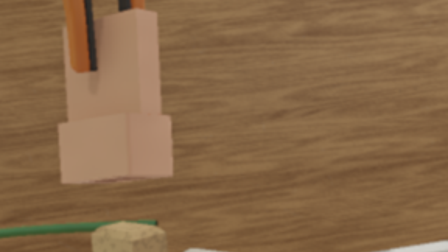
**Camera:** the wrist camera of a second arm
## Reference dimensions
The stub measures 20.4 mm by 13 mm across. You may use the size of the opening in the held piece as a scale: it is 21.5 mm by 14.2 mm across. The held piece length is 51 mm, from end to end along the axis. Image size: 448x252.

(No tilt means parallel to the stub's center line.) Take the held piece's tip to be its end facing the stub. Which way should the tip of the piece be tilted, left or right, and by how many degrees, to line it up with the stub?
Right, 2.3 degrees

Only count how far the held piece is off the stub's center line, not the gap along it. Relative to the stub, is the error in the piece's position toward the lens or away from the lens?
Away from the lens

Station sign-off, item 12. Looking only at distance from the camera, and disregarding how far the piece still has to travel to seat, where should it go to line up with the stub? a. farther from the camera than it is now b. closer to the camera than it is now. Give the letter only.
b

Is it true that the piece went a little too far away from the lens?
Yes

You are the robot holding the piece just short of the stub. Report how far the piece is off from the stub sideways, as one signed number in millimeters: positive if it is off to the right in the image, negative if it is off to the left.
-1.9 mm

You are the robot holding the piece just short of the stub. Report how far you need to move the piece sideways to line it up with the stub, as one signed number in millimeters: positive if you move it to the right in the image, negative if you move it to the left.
+1.9 mm

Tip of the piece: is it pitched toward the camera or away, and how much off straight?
Toward, 10.9°

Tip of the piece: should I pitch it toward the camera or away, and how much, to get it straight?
Away, 10.9°
